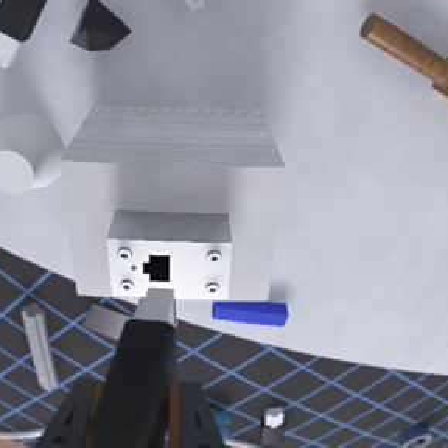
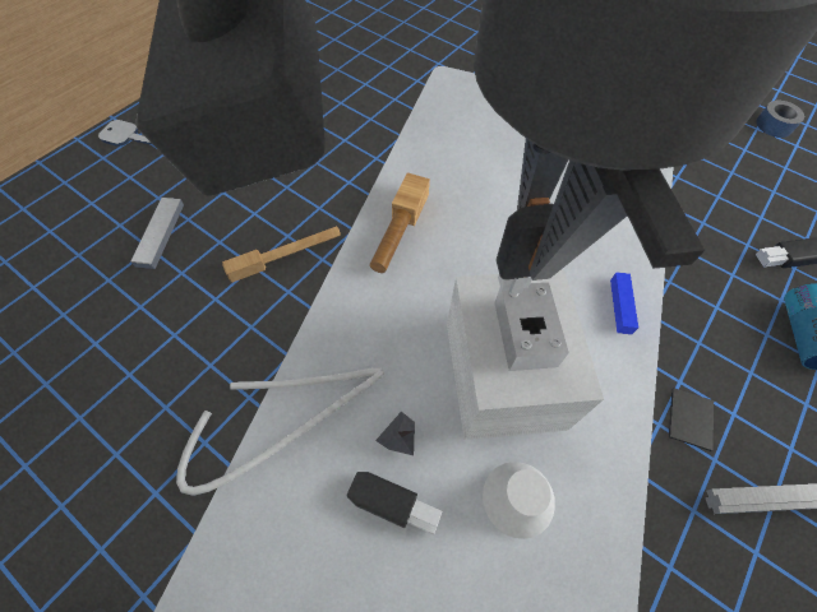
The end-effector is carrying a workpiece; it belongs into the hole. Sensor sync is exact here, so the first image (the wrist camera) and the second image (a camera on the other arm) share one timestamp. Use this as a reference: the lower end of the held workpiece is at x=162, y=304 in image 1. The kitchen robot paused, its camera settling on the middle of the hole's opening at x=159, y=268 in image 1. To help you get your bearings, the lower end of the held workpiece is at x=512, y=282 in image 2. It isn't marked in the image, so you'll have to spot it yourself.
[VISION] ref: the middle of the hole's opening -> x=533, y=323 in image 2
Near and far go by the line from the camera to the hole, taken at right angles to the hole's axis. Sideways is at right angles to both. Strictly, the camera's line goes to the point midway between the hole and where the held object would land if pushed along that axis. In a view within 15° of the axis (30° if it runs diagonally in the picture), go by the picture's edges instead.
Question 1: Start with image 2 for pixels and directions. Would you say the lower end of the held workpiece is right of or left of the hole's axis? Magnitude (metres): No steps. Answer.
left, 0.0159 m
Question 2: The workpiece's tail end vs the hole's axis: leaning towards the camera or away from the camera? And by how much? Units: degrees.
towards, 7°
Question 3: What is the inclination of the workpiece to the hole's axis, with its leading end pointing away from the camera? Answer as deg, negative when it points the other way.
7
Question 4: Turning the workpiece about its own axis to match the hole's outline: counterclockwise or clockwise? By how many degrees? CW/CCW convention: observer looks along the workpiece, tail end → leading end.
clockwise, 3°
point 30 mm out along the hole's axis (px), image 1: x=153, y=335
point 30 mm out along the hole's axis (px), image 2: x=550, y=291
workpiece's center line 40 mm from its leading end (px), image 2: x=532, y=231
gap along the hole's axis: 0.0341 m
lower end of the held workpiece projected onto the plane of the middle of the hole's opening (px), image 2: x=497, y=320
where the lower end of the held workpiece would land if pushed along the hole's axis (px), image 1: x=169, y=228
